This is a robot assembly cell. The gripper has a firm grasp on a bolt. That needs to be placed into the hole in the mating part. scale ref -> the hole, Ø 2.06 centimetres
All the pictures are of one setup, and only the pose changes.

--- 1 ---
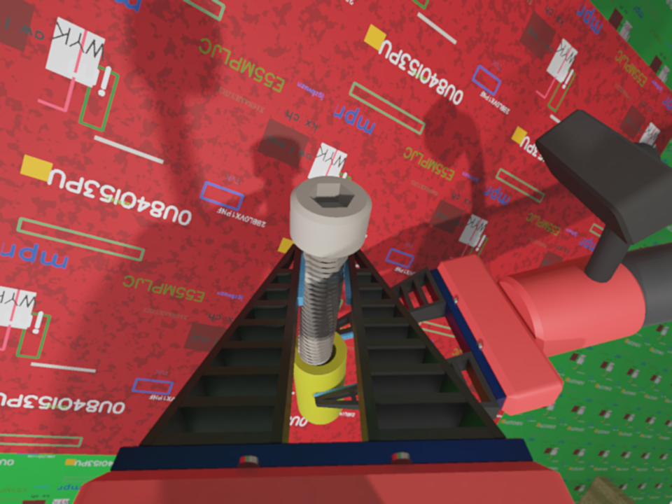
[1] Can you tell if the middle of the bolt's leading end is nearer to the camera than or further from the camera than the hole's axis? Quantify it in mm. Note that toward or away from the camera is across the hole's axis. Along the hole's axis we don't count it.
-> nearer, 2 mm

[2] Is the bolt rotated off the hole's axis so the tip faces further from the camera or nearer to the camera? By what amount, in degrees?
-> further, 0.4 deg
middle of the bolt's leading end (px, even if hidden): (315, 350)
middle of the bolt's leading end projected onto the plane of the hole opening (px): (315, 352)

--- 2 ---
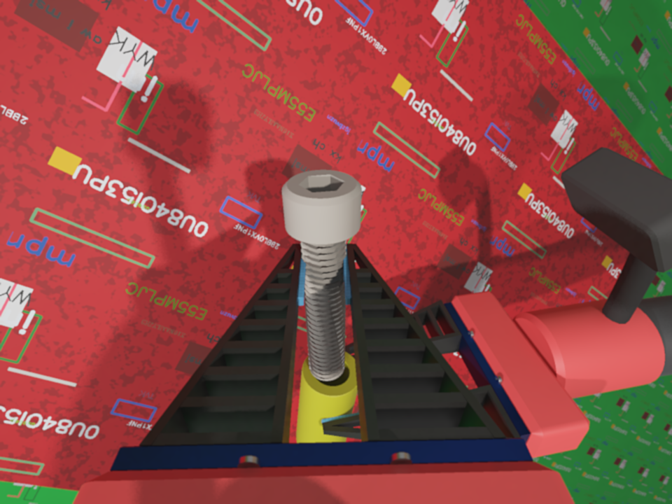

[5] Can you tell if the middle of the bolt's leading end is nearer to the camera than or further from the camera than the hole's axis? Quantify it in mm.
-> 0 mm

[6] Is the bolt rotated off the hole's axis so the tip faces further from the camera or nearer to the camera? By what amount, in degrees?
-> further, 0.8 deg
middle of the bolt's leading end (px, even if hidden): (327, 366)
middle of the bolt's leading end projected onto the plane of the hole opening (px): (326, 369)

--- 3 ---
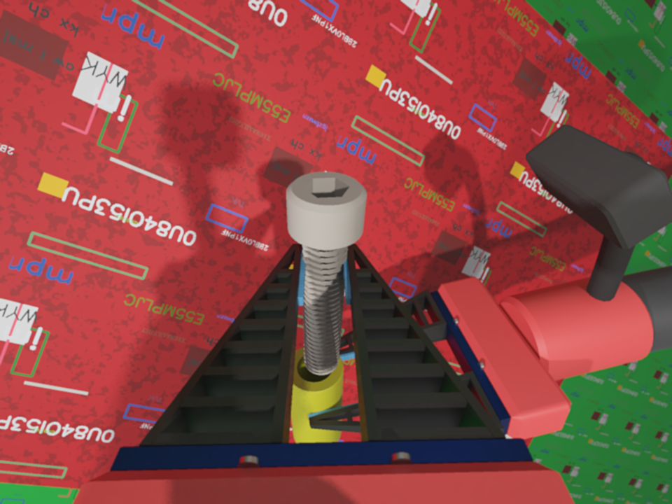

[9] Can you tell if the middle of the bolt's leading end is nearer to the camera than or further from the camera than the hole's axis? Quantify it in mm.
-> 0 mm

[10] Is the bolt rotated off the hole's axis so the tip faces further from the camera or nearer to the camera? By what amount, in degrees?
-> further, 2.3 deg
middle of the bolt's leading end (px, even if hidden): (321, 360)
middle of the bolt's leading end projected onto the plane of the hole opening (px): (321, 366)

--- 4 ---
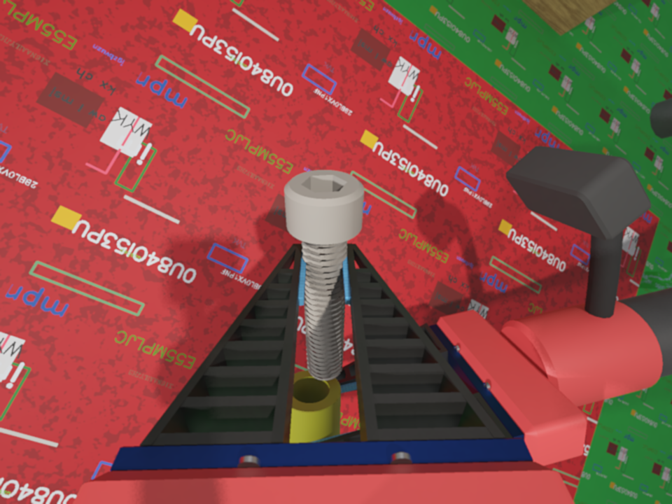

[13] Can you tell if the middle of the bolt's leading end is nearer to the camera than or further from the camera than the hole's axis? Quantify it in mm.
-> further, 9 mm

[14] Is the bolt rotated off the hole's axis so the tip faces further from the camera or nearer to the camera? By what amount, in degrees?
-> further, 14.3 deg
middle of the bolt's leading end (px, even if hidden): (325, 366)
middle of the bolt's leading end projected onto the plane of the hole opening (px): (325, 377)

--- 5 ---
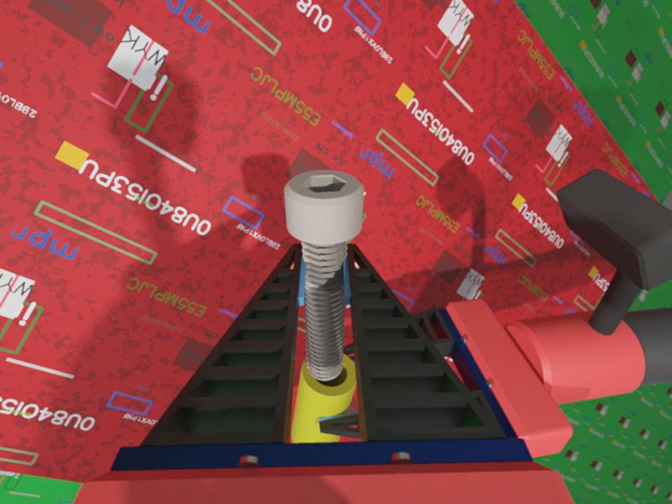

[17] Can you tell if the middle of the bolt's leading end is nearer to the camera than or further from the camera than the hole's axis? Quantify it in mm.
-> nearer, 4 mm
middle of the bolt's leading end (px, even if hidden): (325, 366)
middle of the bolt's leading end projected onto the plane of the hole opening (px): (323, 375)

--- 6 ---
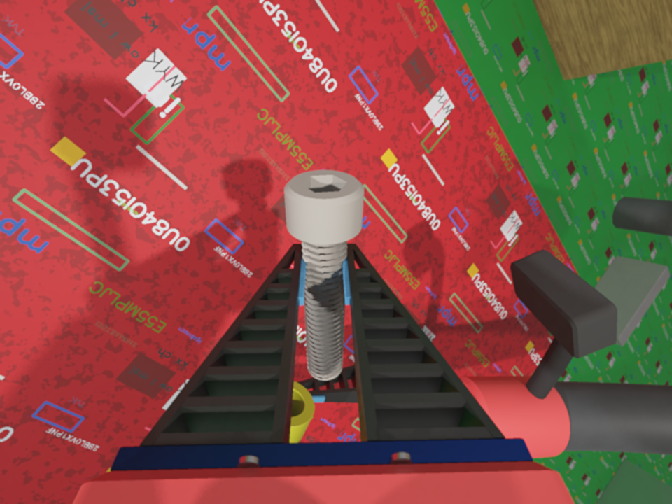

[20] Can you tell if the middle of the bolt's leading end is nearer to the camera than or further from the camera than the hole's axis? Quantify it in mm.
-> further, 4 mm

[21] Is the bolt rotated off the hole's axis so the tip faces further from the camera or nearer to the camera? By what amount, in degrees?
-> further, 12.9 deg
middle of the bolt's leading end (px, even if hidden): (325, 366)
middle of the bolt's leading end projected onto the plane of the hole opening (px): (306, 405)

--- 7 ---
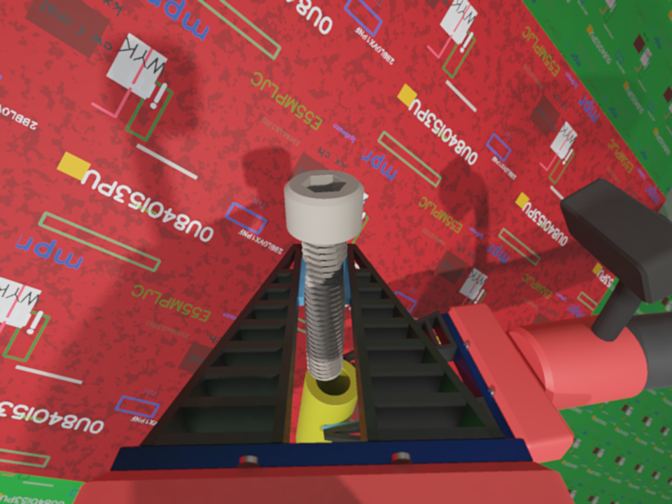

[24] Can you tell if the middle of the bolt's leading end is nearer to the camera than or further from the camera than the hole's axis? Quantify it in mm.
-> nearer, 3 mm

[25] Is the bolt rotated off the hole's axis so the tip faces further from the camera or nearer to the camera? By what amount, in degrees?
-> nearer, 0.7 deg
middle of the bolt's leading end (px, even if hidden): (325, 366)
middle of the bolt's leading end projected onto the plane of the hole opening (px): (321, 381)

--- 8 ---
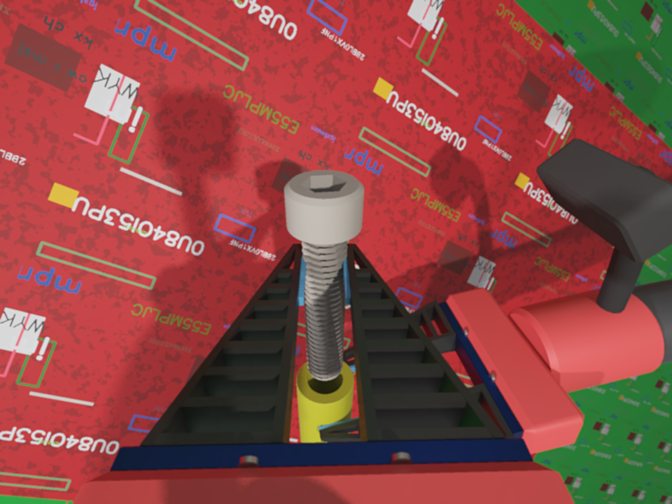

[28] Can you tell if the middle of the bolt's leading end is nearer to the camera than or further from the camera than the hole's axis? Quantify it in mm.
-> 0 mm

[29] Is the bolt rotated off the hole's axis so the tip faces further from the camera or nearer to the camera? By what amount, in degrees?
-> 0.0 deg
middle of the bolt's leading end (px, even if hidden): (325, 366)
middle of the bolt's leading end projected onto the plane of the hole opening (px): (325, 378)
